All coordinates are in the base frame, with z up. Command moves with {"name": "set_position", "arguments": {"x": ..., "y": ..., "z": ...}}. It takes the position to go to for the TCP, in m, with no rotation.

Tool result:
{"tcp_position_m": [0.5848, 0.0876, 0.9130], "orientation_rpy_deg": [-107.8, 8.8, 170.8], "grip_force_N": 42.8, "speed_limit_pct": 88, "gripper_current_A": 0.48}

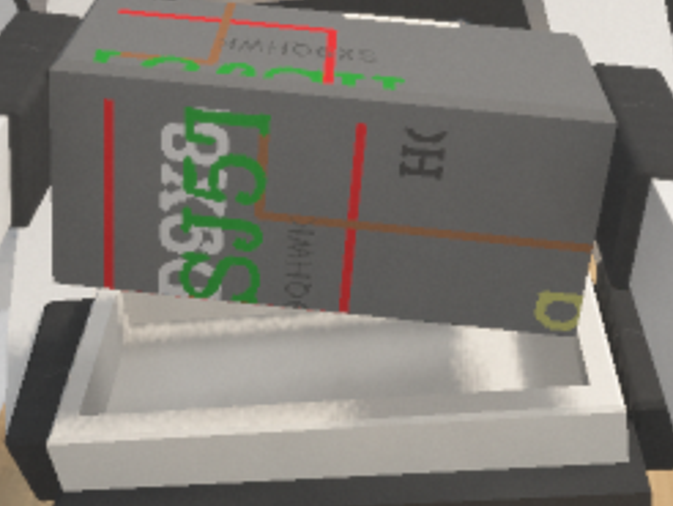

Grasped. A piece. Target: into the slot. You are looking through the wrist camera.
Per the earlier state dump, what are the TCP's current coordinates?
[0.5848, 0.0876, 0.9130]
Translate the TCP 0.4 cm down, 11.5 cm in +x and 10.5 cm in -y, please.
{"name": "set_position", "arguments": {"x": 0.6998, "y": -0.0174, "z": 0.9090}}
